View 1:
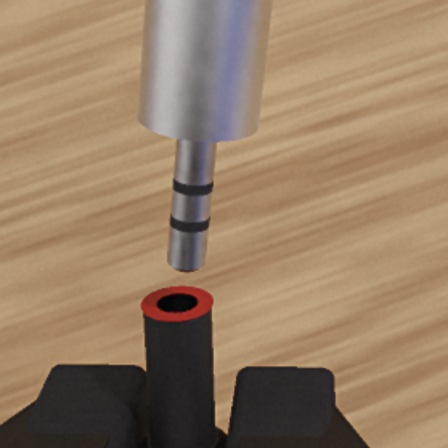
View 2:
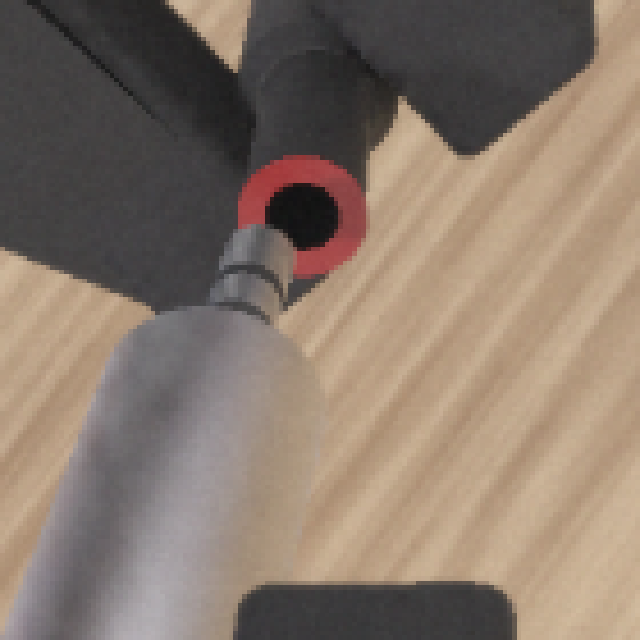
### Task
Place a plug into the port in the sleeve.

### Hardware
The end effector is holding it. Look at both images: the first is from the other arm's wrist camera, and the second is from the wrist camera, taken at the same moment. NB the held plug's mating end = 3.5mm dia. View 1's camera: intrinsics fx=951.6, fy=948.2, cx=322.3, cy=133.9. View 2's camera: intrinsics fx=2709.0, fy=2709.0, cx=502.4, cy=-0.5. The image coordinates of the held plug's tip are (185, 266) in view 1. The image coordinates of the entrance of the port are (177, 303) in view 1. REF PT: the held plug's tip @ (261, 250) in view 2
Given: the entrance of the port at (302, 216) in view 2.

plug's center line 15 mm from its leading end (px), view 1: (199, 109)
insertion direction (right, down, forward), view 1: [-0.01, 0.95, 0.32]
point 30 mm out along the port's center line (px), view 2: (265, 529)
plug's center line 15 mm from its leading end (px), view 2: (209, 417)
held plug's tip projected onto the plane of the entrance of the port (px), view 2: (267, 211)
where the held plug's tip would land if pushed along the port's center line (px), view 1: (187, 310)
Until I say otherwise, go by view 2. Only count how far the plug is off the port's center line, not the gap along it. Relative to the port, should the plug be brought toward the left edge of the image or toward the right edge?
It should be brought toward the right edge.
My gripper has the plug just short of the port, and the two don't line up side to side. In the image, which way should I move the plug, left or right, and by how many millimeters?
Right, 1.8 mm
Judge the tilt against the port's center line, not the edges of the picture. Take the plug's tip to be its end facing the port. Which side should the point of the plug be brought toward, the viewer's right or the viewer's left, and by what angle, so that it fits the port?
The viewer's left, 5°
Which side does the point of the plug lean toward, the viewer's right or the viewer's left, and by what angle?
The viewer's right, 5°
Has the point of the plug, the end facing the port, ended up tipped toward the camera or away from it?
Toward the camera
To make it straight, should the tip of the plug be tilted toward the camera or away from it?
The tip should be tilted 5° away from the camera.
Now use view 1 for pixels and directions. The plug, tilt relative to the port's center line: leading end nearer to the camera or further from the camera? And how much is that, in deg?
2 degrees further
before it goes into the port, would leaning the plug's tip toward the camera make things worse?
no
